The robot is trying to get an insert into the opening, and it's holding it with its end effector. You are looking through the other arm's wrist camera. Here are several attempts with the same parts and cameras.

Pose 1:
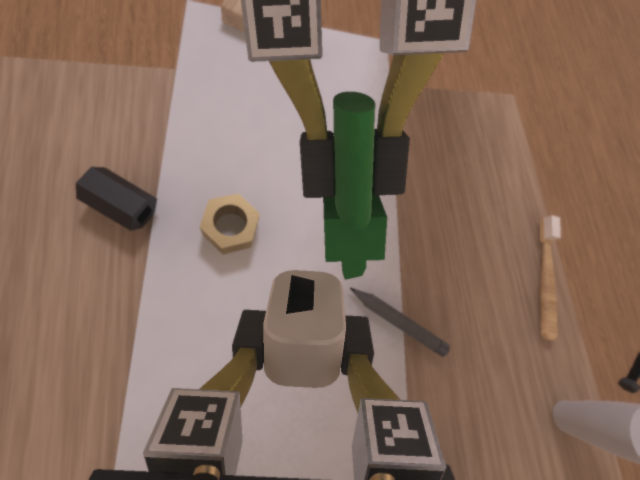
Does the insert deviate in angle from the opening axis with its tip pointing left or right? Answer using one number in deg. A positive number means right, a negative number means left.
+6
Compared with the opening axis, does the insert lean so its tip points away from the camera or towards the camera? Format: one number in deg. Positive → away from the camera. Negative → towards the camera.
+3

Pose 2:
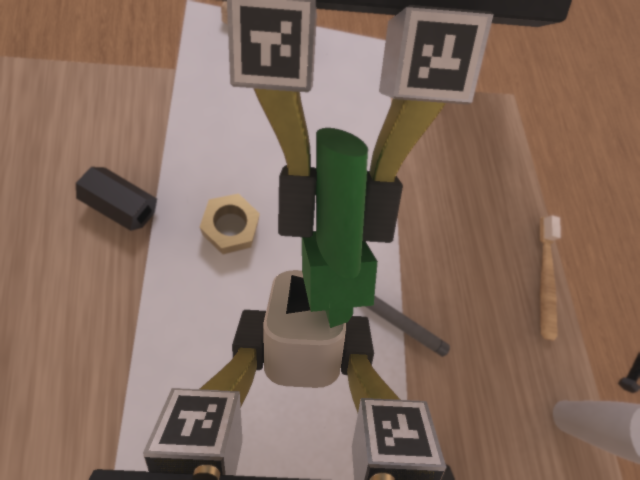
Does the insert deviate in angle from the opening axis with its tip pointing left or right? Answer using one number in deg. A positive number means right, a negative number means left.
+4
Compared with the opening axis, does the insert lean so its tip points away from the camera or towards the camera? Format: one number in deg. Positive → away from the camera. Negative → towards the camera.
0

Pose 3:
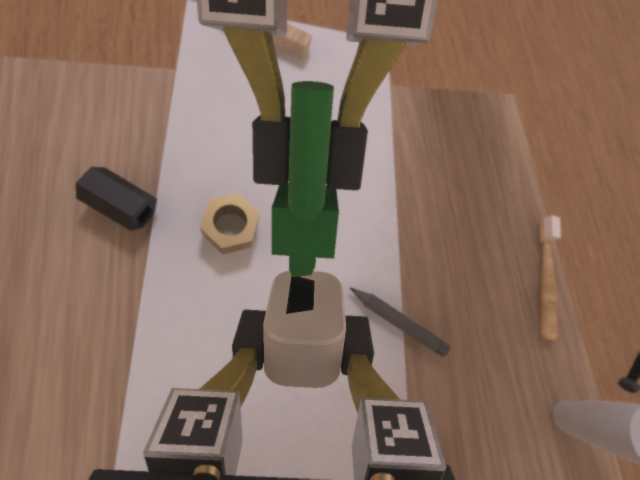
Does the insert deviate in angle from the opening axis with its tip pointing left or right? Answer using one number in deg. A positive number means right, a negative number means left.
0
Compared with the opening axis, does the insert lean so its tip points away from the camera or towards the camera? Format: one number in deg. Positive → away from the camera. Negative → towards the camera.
0

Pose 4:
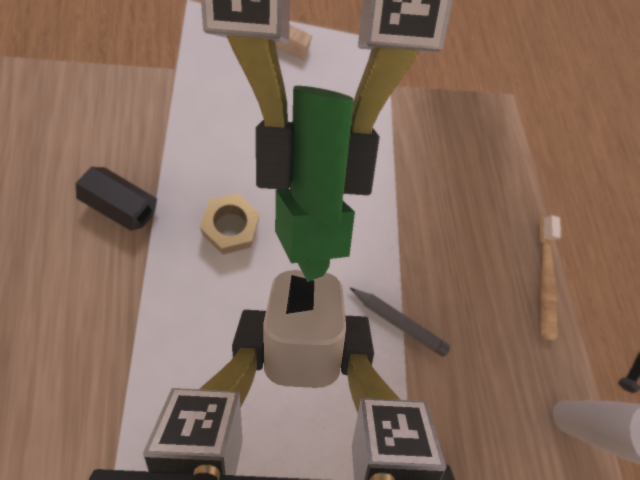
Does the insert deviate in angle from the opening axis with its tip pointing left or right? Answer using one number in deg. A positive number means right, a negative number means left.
0
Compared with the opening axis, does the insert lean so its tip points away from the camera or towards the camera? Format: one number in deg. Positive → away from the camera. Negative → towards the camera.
0

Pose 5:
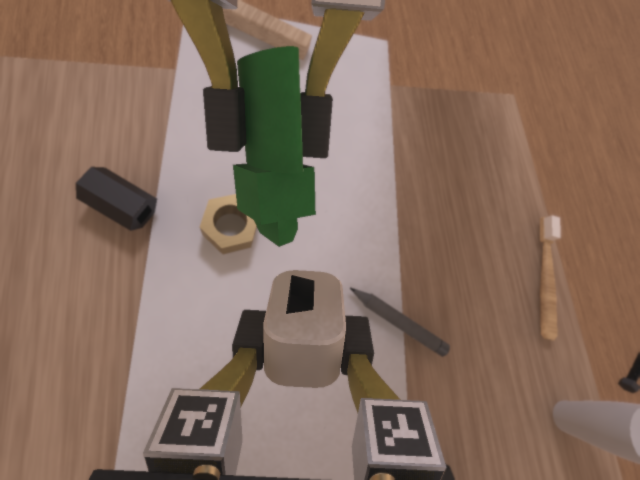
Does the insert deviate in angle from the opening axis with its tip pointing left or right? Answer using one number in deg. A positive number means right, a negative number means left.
+5
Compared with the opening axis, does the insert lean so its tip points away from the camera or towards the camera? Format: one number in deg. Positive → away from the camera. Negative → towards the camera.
-7

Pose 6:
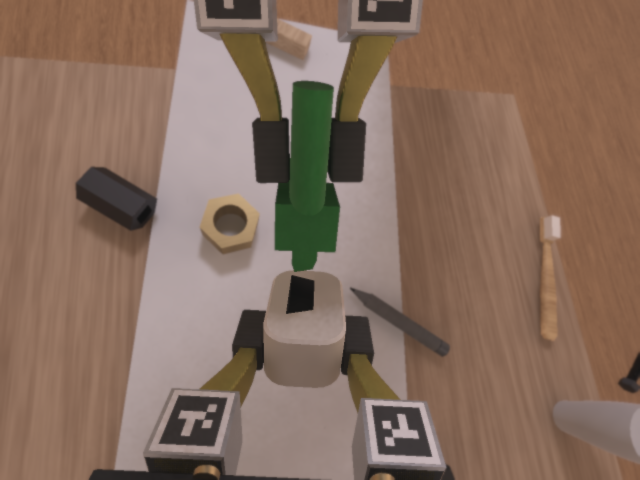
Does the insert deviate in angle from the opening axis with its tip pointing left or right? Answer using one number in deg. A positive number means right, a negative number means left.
0
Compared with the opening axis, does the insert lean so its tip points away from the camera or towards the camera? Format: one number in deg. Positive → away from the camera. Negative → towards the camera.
0

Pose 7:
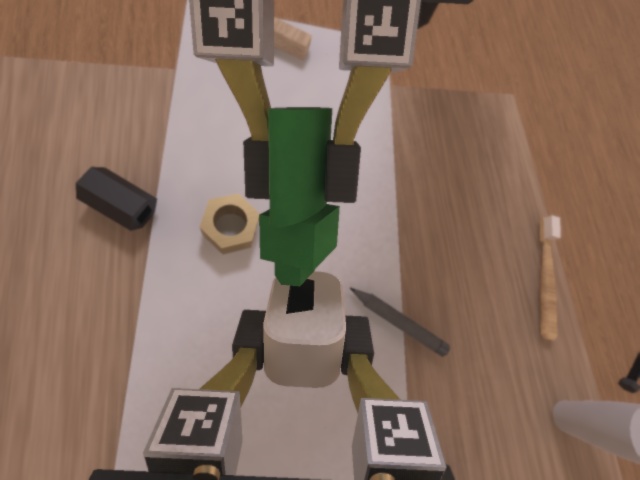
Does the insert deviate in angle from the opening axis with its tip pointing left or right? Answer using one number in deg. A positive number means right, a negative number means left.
+1
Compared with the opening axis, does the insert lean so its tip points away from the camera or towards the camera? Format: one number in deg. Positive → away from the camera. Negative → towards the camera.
-5
